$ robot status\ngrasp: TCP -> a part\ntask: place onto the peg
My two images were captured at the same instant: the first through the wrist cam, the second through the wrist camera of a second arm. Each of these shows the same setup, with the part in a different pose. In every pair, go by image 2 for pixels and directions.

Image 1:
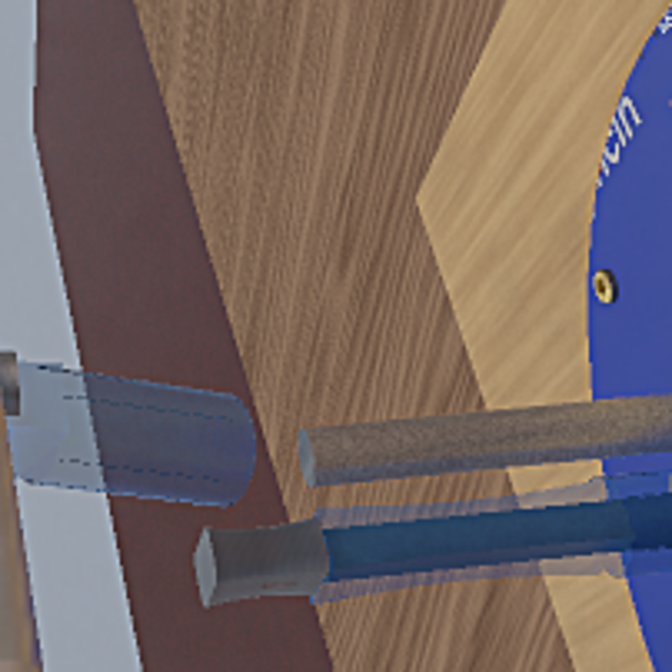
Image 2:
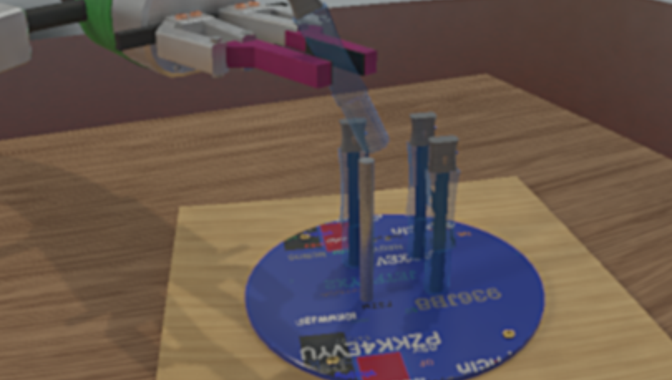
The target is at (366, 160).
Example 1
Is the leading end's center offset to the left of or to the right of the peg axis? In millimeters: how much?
right, 4 mm
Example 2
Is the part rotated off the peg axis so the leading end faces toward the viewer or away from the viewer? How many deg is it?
away, 7°
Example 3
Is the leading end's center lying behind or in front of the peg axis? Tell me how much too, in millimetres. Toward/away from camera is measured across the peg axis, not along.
in front, 2 mm

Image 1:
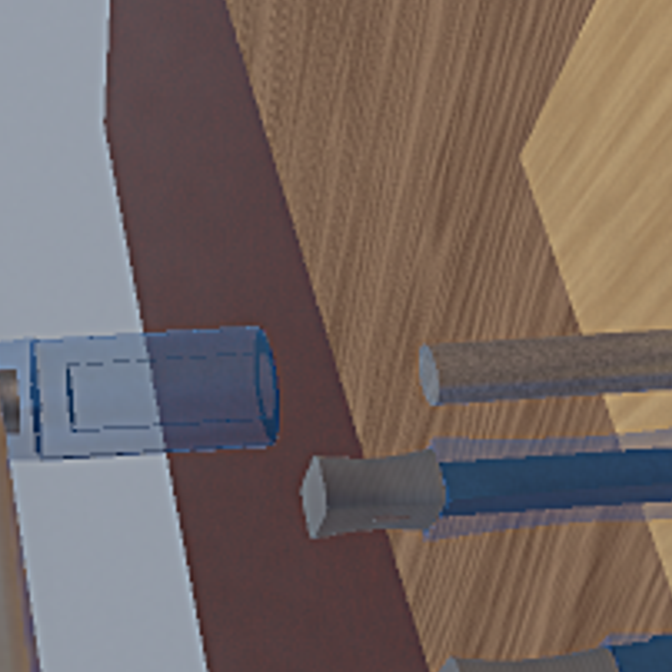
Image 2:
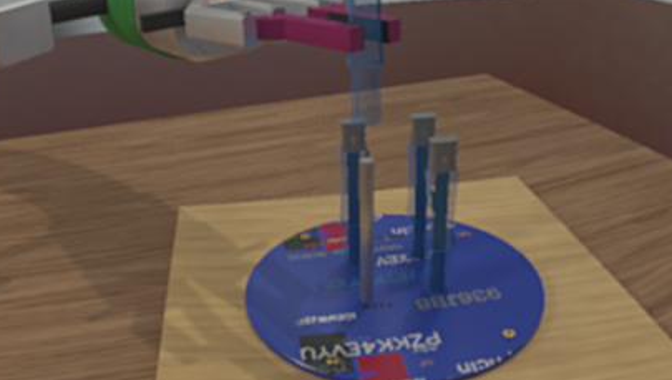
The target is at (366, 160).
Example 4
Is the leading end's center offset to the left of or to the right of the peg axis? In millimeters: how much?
0 mm
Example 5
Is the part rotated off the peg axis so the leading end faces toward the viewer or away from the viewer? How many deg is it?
0°
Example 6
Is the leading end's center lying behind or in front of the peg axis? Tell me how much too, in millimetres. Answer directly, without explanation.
0 mm

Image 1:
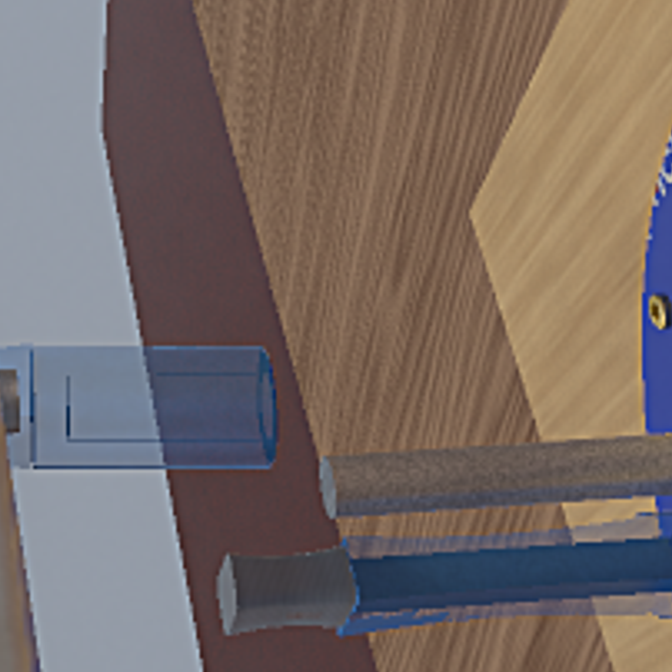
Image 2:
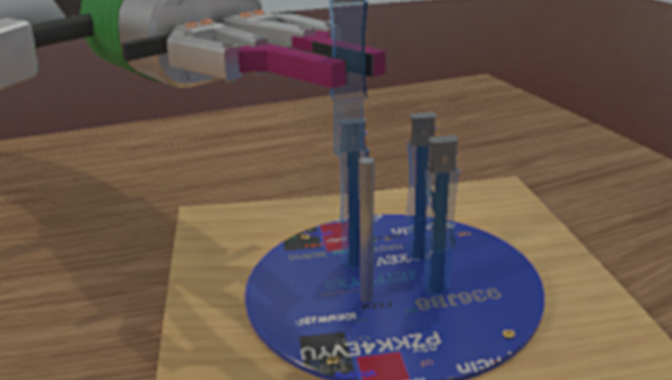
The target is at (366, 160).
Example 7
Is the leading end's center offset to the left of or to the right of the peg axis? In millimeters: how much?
left, 7 mm
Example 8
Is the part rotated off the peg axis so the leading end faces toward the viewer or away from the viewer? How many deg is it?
away, 4°
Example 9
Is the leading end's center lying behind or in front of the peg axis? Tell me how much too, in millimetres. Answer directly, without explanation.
in front, 7 mm

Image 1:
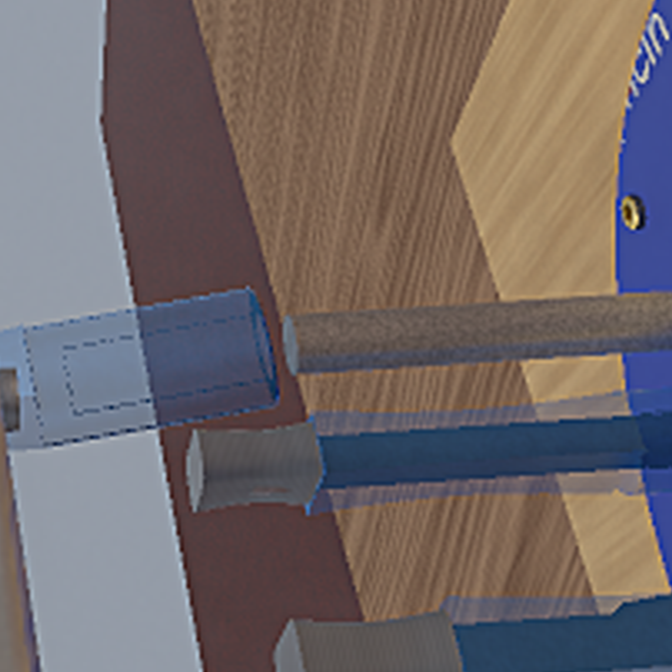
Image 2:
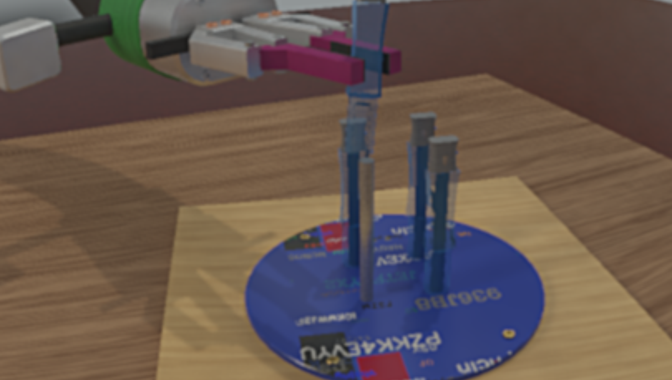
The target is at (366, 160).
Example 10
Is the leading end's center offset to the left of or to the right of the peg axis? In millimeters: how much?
left, 3 mm
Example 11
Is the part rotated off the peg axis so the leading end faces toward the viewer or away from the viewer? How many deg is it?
toward, 5°
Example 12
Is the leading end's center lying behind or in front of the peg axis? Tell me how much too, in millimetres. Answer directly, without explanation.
behind, 1 mm

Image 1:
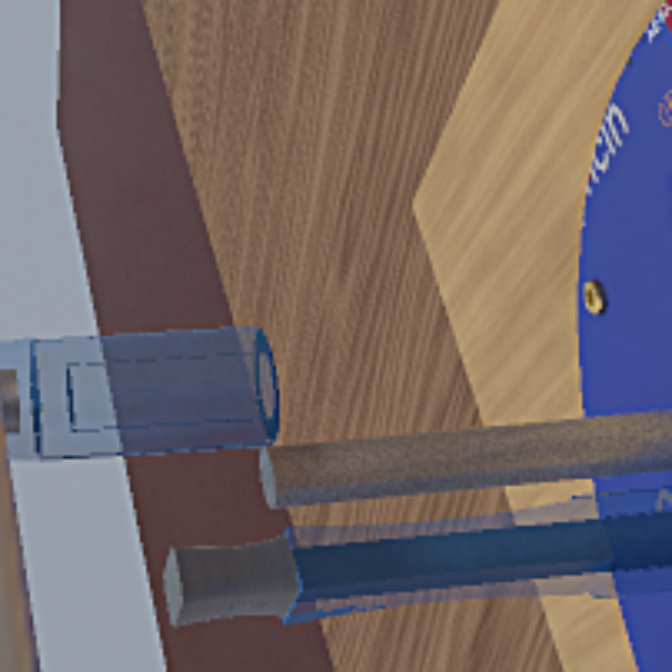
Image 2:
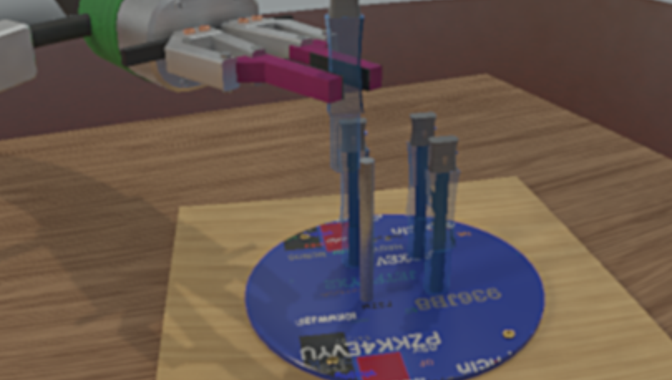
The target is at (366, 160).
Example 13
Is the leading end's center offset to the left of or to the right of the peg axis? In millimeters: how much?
left, 9 mm
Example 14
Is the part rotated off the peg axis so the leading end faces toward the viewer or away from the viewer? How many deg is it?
away, 2°
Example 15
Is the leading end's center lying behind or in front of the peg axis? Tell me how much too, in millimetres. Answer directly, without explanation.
in front, 8 mm

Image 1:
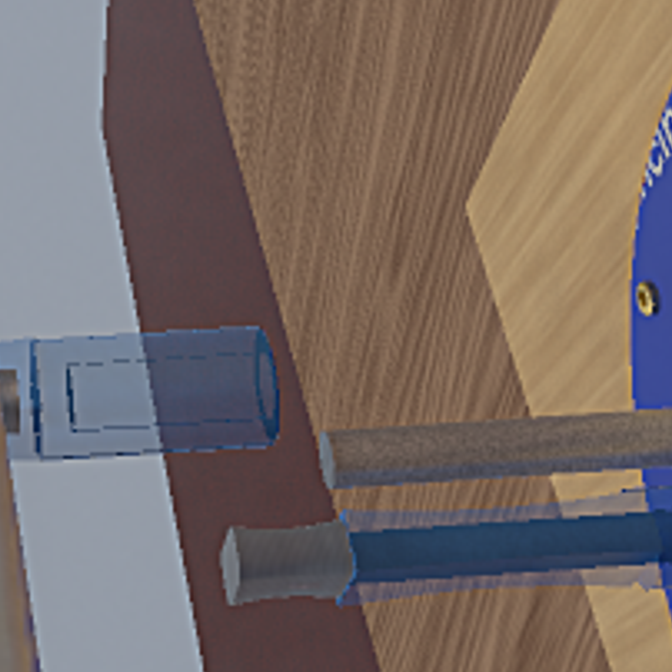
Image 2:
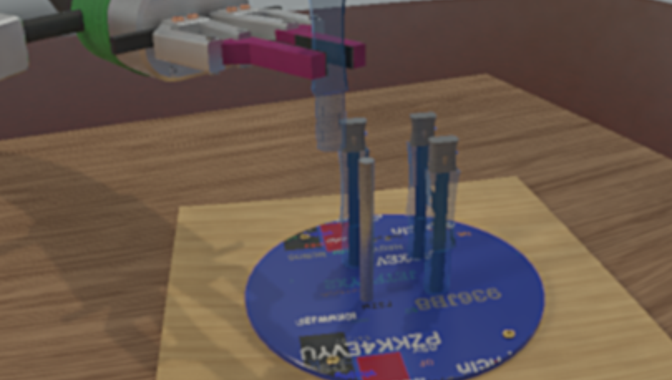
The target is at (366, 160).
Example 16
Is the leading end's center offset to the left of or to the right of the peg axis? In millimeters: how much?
left, 14 mm
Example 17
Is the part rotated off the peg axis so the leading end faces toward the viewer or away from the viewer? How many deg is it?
0°
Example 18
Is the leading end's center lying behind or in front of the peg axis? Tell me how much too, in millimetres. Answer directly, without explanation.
in front, 5 mm
